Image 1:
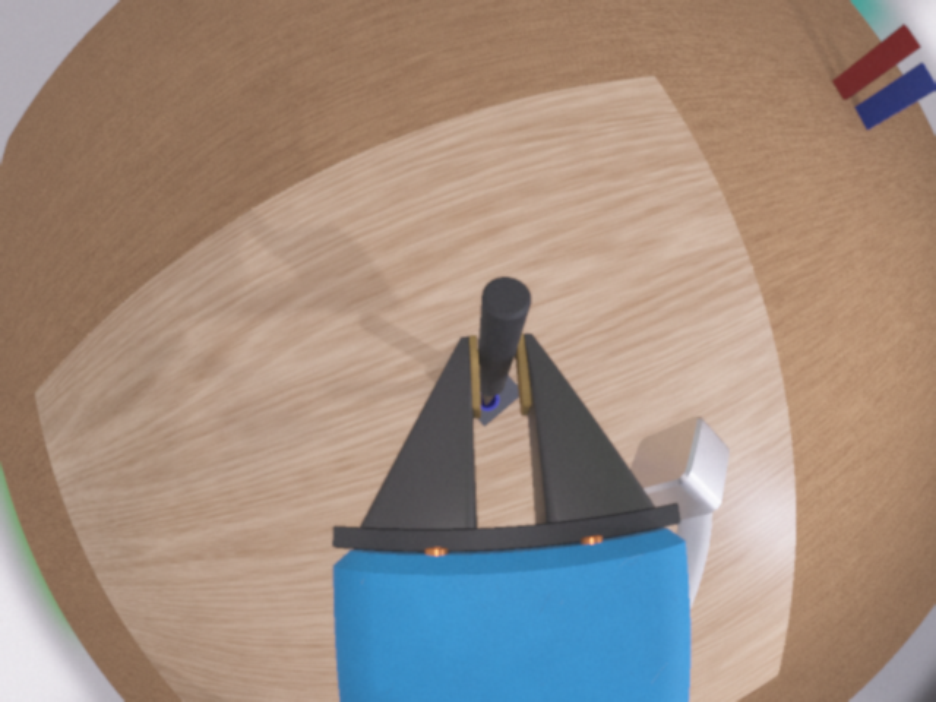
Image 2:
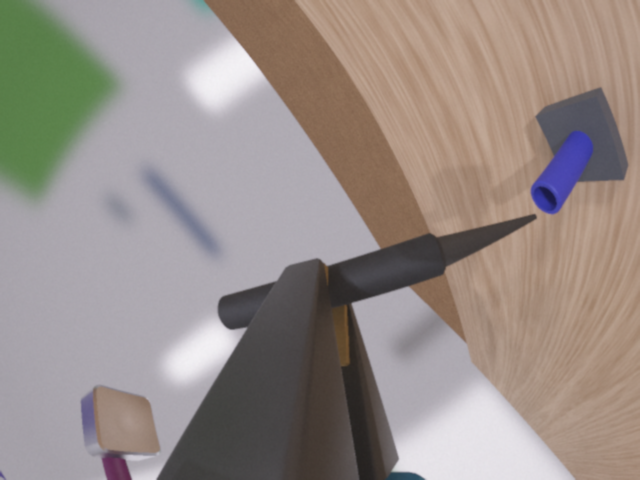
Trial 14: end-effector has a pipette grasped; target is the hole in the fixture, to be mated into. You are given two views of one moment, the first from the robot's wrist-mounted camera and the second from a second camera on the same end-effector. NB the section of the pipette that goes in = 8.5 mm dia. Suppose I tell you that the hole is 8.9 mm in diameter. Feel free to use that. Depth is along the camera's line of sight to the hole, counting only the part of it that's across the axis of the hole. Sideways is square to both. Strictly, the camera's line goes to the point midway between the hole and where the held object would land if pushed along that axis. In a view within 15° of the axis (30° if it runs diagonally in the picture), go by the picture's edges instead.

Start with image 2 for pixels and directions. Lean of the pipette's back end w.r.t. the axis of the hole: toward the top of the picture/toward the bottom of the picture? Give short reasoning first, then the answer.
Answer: Leading end at [535, 216]
50 mm back along its center line: [379, 272]
If it were straight, that would be at [413, 339]
The difference has a component of 74.6 px toward the top of the picture
At about 3.86 px/mm, that's 74.6 / 3.86 = 19.3 mm
Its back end leans asin(19.3 / 50) = 23° that way, so its leading end points toward the bottom of the picture
Answer: up
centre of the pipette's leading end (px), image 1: [486, 403]
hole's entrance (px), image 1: [487, 399]
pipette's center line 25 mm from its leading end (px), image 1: [489, 388]
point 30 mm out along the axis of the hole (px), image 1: [487, 409]
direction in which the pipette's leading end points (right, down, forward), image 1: [0.00, 0.38, 0.93]
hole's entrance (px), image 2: [545, 198]
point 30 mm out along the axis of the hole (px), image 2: [491, 263]
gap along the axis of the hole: 8.0 mm
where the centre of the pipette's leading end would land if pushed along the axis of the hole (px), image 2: [546, 201]
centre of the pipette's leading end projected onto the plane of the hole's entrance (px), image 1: [486, 400]
